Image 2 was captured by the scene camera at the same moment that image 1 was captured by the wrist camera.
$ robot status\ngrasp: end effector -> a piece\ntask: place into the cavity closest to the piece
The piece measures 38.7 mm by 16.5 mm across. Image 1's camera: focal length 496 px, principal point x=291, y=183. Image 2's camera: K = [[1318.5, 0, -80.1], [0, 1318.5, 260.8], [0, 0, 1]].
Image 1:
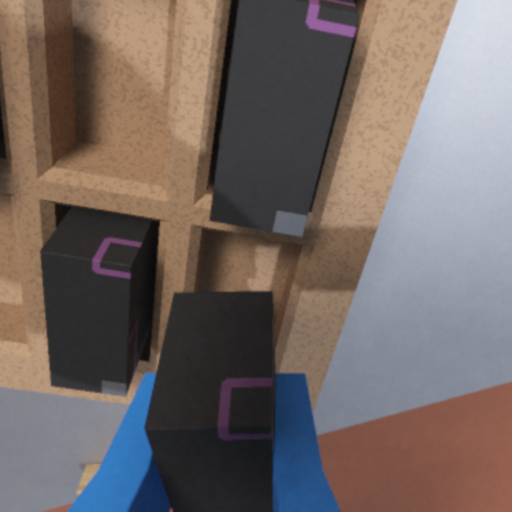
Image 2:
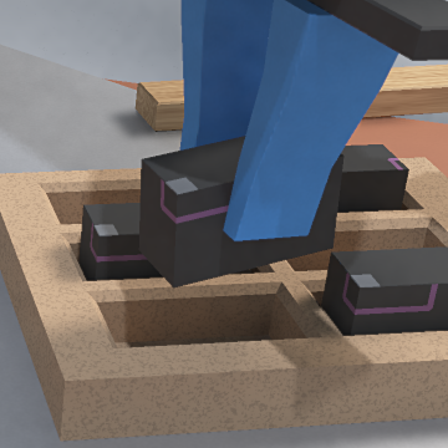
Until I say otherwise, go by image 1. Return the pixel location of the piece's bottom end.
x=231, y=359

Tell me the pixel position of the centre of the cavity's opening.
x=237, y=318

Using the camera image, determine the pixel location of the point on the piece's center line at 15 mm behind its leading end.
x=225, y=438

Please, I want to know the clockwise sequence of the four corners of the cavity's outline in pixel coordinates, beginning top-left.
x=199, y=234, x=302, y=251, x=267, y=386, x=182, y=373

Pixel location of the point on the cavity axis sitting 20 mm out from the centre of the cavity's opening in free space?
x=224, y=396

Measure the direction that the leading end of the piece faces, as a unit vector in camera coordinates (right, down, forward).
[-0.02, -0.59, 0.81]

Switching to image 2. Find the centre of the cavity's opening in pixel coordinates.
x=201, y=313

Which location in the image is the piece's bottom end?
x=235, y=249

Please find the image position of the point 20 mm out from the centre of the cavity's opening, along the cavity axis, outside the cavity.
x=211, y=235

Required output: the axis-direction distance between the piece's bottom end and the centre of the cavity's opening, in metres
0.0161 m

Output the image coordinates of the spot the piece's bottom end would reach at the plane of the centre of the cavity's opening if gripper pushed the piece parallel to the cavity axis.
x=226, y=312

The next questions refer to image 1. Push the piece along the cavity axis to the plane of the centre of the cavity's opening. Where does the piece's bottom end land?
x=241, y=299

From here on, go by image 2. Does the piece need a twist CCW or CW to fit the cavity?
It needs an 11.2° twist CW.

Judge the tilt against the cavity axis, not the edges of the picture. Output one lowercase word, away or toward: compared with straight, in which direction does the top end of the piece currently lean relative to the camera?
toward

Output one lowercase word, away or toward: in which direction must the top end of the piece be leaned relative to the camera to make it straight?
away

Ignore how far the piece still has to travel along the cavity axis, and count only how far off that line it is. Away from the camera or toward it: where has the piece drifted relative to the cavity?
Away from it

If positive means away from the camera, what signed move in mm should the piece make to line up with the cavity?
-2.1 mm

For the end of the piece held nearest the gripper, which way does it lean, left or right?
left

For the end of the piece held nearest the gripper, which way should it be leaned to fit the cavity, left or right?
right

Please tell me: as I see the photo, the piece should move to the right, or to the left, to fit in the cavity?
To the left

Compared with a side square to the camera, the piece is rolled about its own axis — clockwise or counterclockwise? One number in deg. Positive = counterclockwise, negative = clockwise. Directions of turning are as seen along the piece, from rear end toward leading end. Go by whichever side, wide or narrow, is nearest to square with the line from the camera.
31.4
